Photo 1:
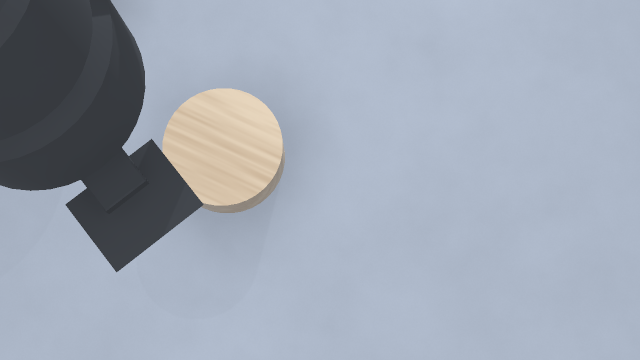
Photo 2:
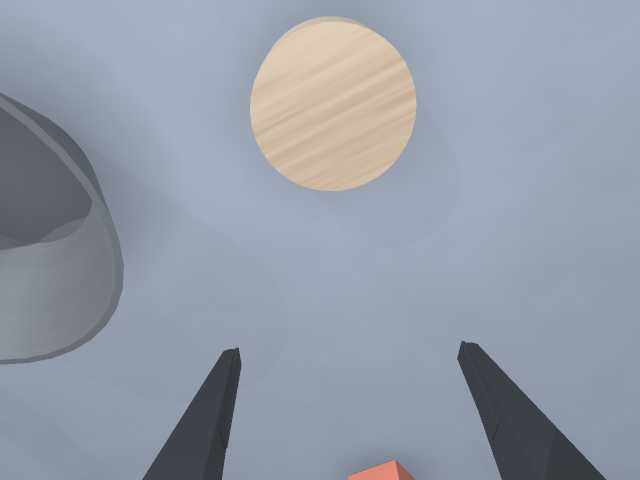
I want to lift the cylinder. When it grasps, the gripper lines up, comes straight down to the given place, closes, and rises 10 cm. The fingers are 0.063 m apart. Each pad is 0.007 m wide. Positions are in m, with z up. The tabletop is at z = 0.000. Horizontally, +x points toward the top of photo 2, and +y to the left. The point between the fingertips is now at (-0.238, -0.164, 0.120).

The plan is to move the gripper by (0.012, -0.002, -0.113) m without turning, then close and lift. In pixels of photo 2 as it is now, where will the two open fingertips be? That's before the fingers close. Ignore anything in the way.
(273, 166) and (396, 163)

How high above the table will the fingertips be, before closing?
0.007 m

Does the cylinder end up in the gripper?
No.

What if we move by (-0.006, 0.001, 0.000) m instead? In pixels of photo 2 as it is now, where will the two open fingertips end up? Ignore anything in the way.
(240, 370) and (452, 364)

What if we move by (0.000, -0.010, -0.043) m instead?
(281, 265) and (447, 261)
